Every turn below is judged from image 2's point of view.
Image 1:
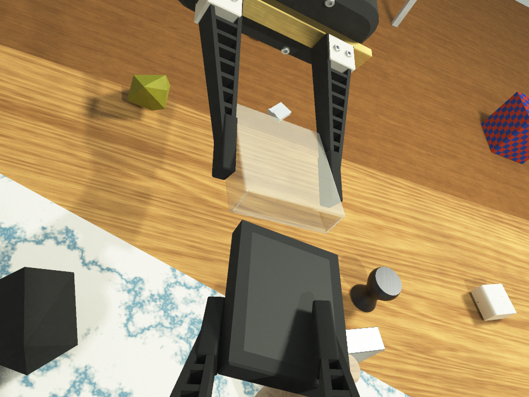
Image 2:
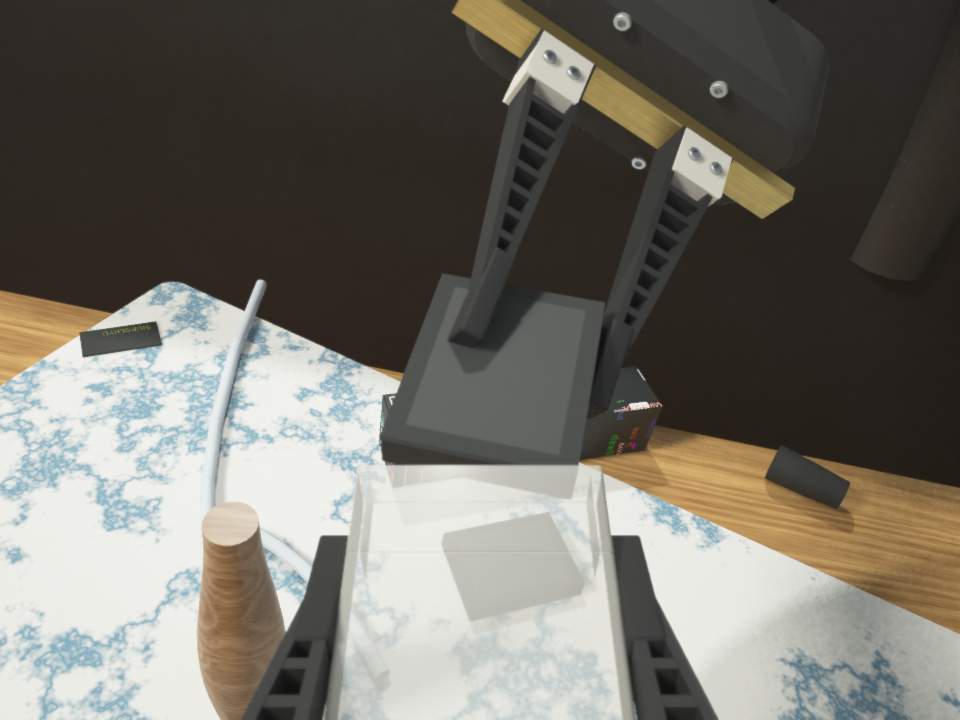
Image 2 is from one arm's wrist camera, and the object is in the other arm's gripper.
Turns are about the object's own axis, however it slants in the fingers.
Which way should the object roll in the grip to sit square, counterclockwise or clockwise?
Clockwise

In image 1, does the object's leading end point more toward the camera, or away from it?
Away
